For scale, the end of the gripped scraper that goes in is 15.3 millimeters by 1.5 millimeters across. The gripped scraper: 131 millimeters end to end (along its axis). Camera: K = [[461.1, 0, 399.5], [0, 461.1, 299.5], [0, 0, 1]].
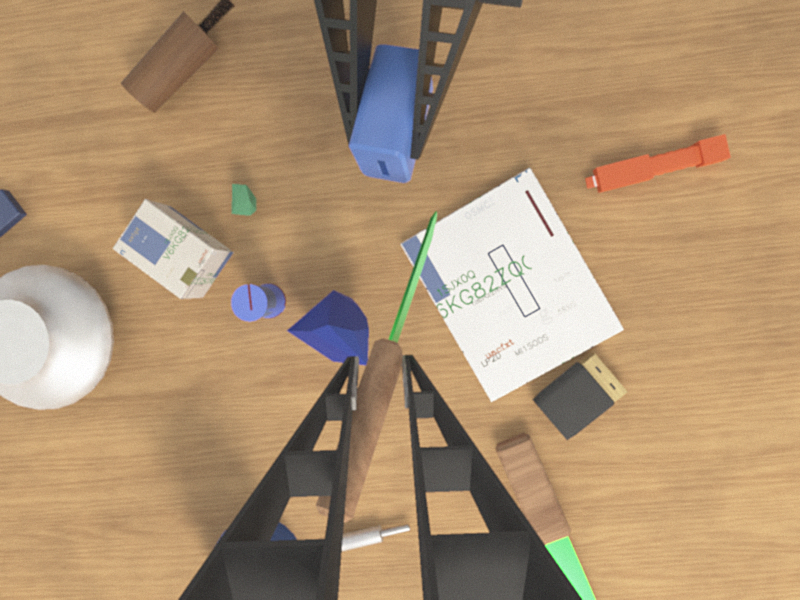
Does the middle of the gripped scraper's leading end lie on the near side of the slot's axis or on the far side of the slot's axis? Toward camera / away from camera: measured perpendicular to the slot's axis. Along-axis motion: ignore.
near side
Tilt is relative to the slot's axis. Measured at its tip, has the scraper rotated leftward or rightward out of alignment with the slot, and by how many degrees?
Rightward, 6°
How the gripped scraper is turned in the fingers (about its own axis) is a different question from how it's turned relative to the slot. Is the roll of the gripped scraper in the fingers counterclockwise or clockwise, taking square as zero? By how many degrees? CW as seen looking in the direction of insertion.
3° counterclockwise
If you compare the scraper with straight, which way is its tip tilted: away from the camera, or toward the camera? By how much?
Away from the camera, 19 degrees
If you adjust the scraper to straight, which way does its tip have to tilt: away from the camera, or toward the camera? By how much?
Toward the camera, 19 degrees
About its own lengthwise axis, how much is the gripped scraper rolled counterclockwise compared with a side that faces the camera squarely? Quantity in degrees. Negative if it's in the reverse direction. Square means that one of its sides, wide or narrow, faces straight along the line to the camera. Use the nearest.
9
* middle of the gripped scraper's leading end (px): [436, 214]
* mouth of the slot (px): [383, 169]
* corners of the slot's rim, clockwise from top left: [376, 160], [383, 161], [389, 177], [382, 175]
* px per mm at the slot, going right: 2.1
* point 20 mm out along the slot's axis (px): [372, 209]
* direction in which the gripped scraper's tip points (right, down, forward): [0.30, -0.85, 0.43]
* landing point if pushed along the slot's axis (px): [444, 180]
